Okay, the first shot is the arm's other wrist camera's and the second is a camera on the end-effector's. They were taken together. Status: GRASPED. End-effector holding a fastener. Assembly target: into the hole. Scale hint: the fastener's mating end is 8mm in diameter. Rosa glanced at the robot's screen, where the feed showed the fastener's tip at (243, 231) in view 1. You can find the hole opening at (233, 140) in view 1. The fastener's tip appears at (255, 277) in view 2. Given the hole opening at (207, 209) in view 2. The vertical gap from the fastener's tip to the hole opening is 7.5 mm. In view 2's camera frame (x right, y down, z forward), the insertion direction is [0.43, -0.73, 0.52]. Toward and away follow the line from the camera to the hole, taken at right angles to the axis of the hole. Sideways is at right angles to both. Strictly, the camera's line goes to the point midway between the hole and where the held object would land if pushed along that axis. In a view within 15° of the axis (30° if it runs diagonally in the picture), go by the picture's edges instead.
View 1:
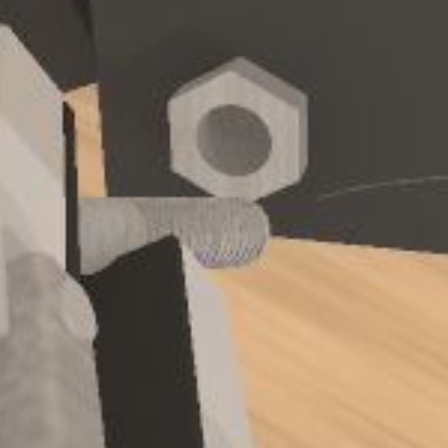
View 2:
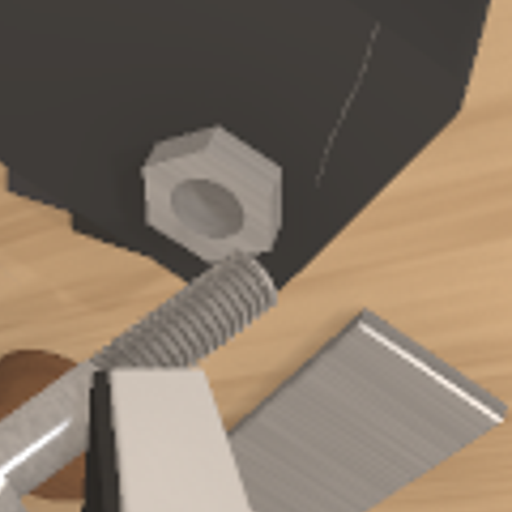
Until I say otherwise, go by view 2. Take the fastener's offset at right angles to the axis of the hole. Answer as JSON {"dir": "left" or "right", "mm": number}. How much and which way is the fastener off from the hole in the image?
{"dir": "right", "mm": 8.3}
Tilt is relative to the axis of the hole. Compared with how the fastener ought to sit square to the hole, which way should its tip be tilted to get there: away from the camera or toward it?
Away from the camera
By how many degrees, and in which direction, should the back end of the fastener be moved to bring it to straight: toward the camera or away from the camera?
19.7°, toward the camera
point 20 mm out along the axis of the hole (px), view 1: (183, 217)
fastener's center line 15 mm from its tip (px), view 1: (158, 234)
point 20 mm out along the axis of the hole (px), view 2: (144, 331)
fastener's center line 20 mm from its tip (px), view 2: (114, 382)
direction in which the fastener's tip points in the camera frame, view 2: [0.80, -0.58, 0.13]
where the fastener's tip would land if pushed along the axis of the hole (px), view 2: (274, 233)
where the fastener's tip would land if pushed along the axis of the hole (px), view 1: (259, 203)
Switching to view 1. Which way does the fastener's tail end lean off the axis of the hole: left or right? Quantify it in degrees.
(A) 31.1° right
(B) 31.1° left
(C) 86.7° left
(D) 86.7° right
B
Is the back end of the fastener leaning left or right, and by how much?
Left, 31.1°
